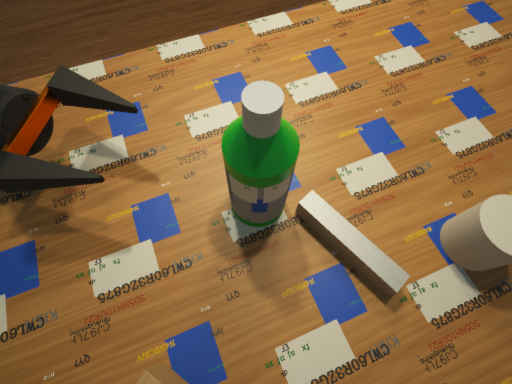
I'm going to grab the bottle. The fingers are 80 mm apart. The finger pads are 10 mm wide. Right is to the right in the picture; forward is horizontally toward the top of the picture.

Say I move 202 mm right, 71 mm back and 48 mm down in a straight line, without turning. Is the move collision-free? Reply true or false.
false
